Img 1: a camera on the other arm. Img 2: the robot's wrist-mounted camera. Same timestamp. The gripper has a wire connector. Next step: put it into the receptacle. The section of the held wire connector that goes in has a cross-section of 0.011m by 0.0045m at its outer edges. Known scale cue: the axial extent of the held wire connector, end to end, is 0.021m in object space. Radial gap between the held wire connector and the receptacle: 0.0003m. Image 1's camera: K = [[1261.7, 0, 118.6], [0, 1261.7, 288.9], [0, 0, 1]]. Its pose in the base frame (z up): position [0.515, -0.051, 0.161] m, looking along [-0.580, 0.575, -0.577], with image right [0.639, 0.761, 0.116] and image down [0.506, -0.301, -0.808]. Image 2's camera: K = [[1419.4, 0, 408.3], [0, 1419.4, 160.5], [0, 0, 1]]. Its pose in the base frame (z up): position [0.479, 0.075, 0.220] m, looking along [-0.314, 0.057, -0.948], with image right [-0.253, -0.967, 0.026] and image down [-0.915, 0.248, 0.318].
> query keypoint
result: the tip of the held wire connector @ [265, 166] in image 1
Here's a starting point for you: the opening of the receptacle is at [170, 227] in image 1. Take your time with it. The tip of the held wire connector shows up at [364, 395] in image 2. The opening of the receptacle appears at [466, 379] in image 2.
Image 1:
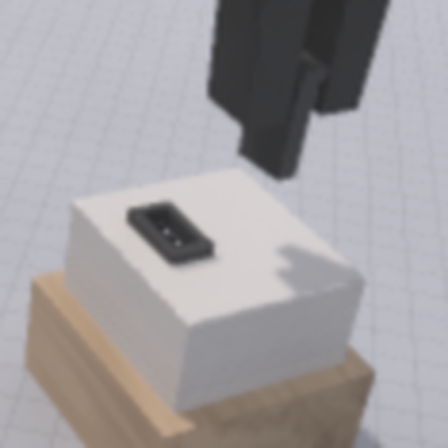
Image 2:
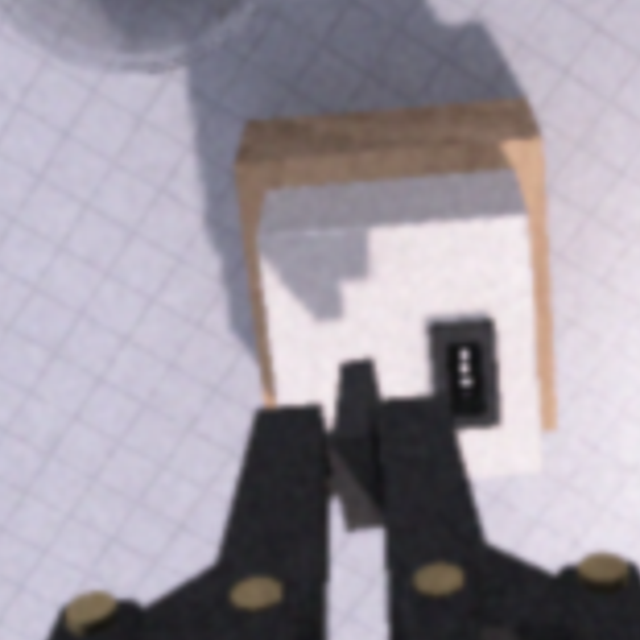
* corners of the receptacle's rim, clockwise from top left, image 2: [444, 343], [481, 340], [487, 415], [450, 418]
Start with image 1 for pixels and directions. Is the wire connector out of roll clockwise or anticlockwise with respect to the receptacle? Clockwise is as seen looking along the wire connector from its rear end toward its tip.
anticlockwise
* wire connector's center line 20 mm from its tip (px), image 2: [357, 480]
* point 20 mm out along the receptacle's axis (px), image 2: [476, 453]
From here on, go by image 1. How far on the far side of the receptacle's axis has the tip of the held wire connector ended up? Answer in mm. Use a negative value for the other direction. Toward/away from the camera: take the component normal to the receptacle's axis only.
4.2
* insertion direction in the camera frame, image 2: [-0.03, -0.32, 0.95]
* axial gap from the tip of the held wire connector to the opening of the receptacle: 12.9 mm
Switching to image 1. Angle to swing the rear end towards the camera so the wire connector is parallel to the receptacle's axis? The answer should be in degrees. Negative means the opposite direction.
2
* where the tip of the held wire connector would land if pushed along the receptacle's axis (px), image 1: [252, 229]
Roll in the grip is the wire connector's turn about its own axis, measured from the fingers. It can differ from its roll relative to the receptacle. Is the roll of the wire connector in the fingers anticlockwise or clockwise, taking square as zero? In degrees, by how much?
anticlockwise, 6°
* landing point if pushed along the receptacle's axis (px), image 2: [364, 351]
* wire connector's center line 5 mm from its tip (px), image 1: [271, 140]
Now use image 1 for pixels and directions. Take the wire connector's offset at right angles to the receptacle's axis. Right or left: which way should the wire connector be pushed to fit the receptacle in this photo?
It should be pushed to the left.
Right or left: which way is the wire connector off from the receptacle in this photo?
It's off to the right.
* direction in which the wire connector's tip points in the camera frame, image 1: [-0.14, 0.83, 0.55]
